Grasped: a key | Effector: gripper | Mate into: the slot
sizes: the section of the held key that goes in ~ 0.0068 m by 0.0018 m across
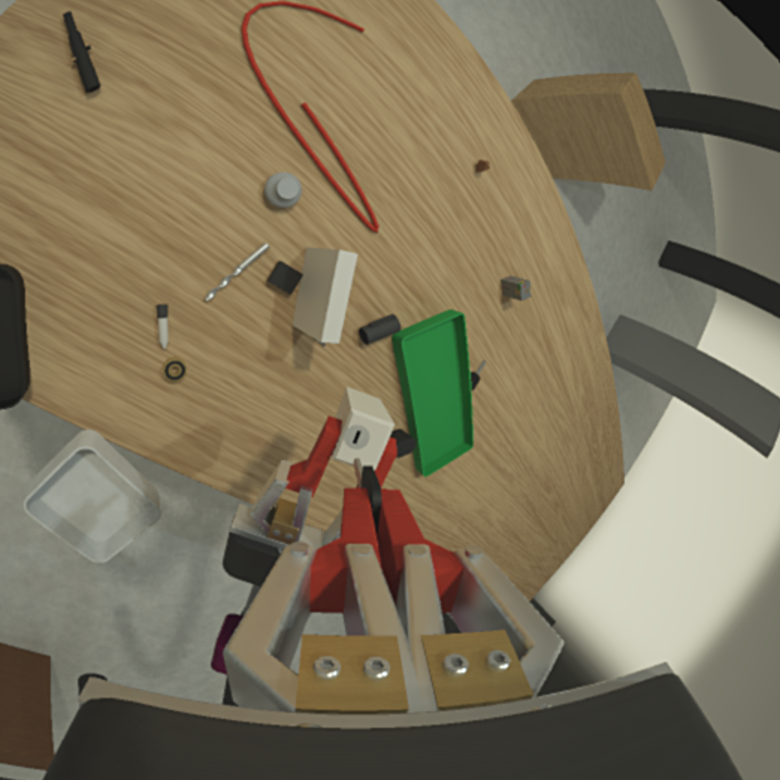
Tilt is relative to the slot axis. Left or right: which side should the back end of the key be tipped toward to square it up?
Left
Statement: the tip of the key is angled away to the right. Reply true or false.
false
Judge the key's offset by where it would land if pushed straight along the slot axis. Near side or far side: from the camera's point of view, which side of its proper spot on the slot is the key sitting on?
Far side
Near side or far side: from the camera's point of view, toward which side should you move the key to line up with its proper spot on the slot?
Near side
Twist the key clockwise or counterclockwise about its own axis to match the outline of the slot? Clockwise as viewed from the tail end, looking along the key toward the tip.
clockwise
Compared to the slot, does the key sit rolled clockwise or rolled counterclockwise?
counterclockwise
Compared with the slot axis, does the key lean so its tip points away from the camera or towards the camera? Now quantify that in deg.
towards, 5°
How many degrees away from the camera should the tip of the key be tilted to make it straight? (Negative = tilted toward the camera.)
5°
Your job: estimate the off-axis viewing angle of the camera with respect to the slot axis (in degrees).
18°
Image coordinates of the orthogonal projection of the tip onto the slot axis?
(360, 454)
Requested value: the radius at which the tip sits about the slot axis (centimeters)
0.4 cm
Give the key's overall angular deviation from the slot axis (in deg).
6°
